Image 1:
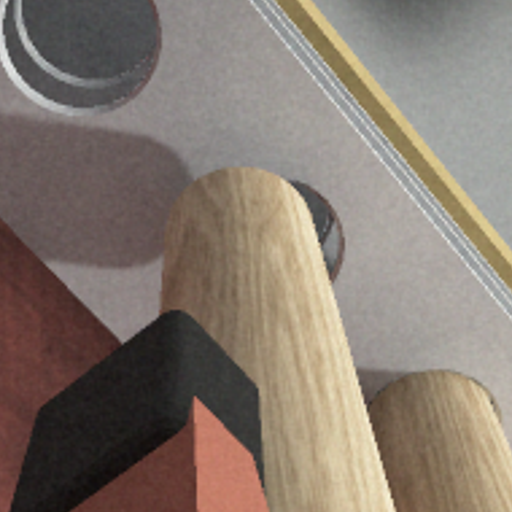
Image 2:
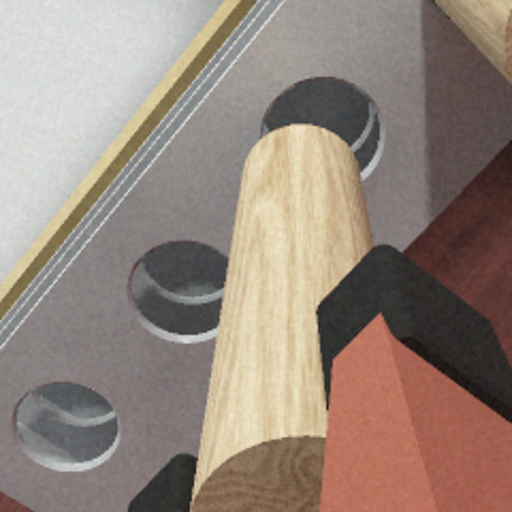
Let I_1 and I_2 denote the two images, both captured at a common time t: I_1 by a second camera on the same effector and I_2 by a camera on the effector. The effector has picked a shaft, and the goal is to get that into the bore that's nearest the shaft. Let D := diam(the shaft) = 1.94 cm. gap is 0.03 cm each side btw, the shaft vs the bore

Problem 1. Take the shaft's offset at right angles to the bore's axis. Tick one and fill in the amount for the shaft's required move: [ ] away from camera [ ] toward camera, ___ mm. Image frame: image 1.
Away from camera, 5.0 mm

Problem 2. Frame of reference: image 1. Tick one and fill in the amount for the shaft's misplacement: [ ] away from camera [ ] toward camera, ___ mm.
Toward camera, 5.0 mm

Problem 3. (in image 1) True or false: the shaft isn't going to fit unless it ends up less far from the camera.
False

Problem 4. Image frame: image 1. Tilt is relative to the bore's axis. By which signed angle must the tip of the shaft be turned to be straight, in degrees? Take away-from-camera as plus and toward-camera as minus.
-2°

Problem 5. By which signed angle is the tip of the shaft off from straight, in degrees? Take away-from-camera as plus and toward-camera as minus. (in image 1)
+2°

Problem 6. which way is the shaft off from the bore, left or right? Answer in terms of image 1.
left

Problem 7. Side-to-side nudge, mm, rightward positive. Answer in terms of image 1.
3.6 mm
